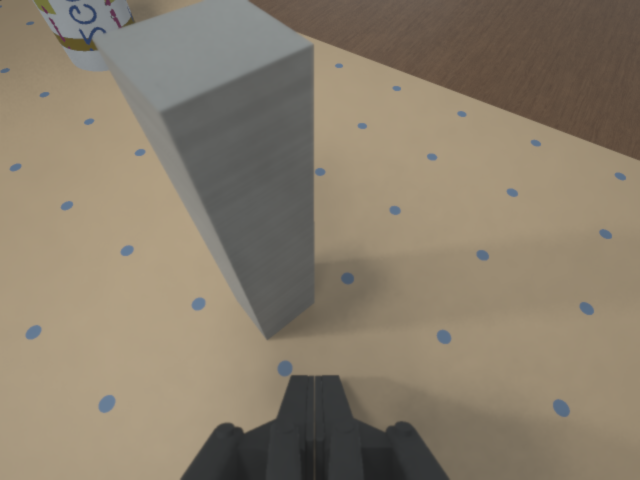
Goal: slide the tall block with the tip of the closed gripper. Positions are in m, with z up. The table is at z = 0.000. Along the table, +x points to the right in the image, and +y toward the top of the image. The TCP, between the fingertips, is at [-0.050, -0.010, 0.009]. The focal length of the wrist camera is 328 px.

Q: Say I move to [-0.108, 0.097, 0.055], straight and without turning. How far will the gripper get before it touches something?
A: About 0.022 m
